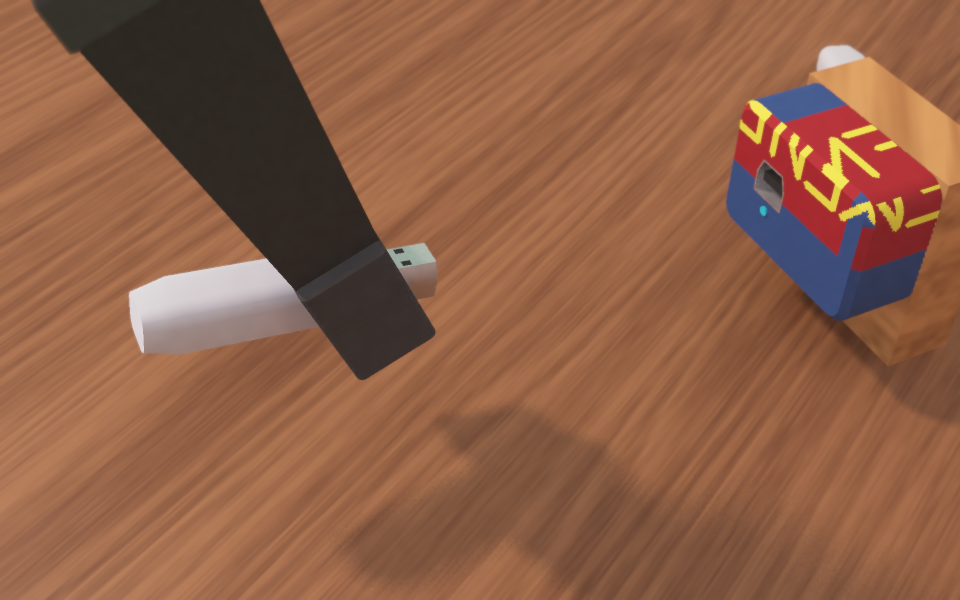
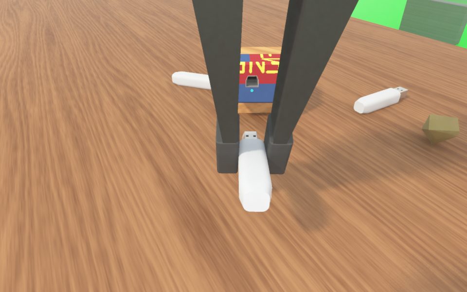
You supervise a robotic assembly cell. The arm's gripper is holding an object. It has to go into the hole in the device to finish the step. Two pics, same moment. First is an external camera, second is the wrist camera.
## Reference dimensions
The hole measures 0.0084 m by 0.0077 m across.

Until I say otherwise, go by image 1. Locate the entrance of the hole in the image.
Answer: [769, 184]

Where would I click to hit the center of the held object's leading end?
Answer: [429, 267]

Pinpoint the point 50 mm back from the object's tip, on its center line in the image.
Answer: [156, 318]

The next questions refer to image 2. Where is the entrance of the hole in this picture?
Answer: [252, 81]

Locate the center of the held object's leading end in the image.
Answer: [250, 137]

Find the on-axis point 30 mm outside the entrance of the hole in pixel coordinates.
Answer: [254, 101]

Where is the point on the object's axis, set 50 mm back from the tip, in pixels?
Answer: [255, 196]

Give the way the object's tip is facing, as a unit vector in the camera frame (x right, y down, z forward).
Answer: [0.00, -0.46, 0.89]

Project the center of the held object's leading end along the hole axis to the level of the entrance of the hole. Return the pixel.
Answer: [245, 79]

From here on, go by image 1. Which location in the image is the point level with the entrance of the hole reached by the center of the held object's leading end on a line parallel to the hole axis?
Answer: [758, 168]

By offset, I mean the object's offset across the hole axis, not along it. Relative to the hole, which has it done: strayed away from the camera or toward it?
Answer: away

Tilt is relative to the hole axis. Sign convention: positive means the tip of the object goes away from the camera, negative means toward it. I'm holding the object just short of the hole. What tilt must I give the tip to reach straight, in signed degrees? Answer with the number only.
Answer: -5

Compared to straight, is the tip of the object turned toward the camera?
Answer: No

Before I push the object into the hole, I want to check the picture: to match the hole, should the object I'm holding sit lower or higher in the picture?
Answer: lower

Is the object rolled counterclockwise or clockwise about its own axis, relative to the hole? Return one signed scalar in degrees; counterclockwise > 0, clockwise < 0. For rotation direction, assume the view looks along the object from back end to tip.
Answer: -1

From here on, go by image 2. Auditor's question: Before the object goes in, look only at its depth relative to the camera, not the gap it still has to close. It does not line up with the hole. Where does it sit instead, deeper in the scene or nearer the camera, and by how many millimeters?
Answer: Nearer the camera, 2 mm

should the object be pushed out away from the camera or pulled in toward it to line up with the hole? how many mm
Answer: pushed out away from the camera, 2 mm

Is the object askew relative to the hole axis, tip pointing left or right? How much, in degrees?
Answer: left, 1°

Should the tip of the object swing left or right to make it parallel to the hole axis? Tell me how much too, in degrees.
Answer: right, 1°

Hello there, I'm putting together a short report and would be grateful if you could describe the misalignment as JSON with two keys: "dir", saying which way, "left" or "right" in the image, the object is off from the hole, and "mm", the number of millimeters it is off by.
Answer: {"dir": "left", "mm": 4}

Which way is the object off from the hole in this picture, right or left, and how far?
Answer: Left, 4 mm
